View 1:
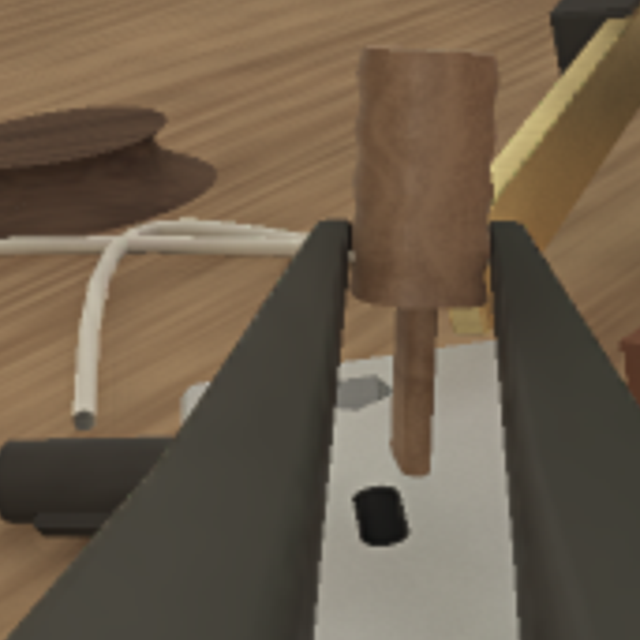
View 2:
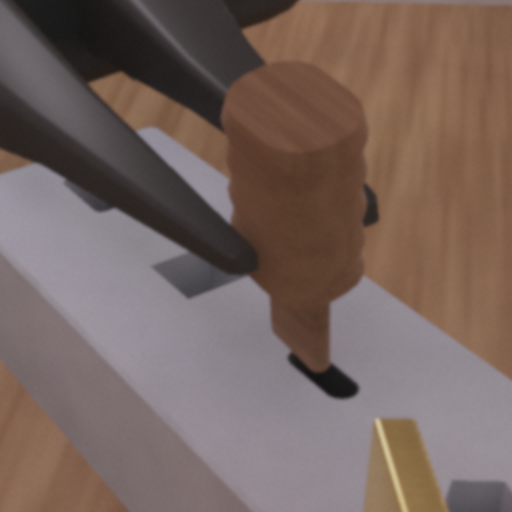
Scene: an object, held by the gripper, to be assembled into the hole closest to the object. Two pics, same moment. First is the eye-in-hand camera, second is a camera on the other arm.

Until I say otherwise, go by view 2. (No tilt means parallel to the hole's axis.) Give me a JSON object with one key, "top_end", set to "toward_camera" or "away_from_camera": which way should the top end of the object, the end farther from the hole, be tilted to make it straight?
{"top_end": "away_from_camera"}
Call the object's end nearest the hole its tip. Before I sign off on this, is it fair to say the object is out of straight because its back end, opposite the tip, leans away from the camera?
No
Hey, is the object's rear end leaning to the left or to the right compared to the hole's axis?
left
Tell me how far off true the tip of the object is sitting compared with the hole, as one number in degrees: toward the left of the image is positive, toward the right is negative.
-2°
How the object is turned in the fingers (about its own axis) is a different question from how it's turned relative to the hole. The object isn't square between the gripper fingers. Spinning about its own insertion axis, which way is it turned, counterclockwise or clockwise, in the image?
counterclockwise
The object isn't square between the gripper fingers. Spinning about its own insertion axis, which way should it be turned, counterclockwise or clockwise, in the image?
clockwise
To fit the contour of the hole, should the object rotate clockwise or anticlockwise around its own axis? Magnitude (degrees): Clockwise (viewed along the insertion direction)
2° clockwise
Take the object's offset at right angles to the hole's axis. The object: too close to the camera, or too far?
Too close
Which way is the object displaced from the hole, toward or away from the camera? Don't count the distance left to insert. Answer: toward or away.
toward
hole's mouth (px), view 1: [380, 515]
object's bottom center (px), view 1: [409, 461]
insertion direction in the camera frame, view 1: [0.10, 0.94, 0.33]
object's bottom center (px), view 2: [300, 346]
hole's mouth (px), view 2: [322, 372]
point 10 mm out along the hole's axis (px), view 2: [324, 324]
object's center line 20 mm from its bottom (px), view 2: [297, 261]
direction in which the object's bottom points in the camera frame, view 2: [0.12, 0.61, 0.78]
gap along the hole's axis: 6.8 mm
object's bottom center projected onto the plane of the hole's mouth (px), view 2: [299, 379]
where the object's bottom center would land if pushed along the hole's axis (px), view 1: [415, 512]
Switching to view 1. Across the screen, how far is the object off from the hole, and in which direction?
4.3 mm to the right
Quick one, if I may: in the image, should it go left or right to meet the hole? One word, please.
left
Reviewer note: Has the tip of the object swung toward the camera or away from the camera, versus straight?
The tip has swung 10° toward the camera.
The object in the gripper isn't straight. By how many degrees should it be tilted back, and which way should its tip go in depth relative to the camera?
10°, tip away from the camera
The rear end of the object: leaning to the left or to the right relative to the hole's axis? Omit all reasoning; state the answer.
right
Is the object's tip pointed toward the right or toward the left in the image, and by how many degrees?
Toward the left, 9°
